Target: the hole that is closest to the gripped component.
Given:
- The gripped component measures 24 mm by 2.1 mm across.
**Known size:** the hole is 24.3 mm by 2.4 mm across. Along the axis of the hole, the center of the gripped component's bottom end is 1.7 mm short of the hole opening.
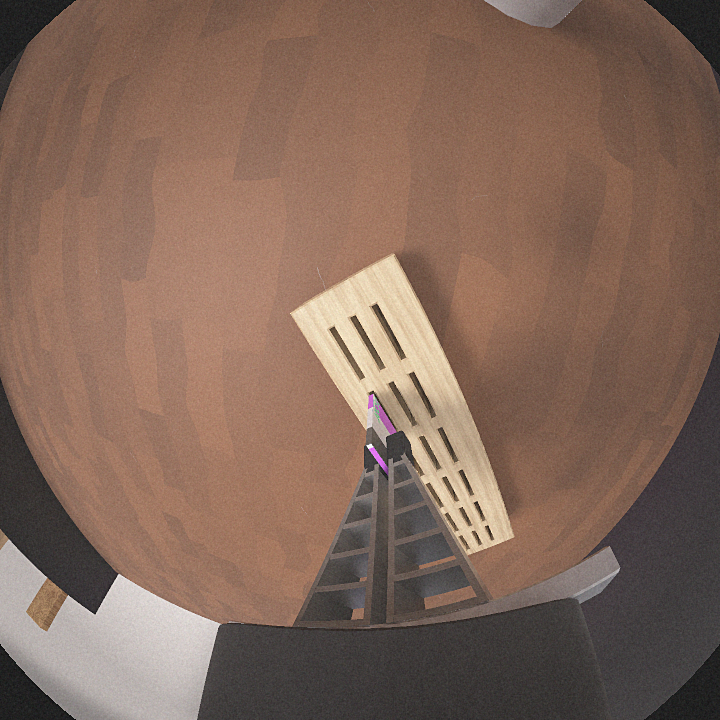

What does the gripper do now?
It's lined up and straight, so slide it straight in.
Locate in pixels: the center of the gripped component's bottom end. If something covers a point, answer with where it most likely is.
(384, 416)
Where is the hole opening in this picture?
(384, 414)
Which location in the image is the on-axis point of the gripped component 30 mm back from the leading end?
(385, 464)
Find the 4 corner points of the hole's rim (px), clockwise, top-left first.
(368, 393), (373, 391), (399, 433), (394, 435)
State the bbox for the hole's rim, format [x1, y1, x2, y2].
[368, 391, 399, 435]
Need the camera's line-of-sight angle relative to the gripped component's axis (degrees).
33°
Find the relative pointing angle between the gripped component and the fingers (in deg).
4°
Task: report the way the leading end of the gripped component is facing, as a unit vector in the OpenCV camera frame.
[0.06, -0.37, 0.93]
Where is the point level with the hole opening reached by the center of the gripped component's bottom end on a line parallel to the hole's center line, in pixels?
(384, 414)
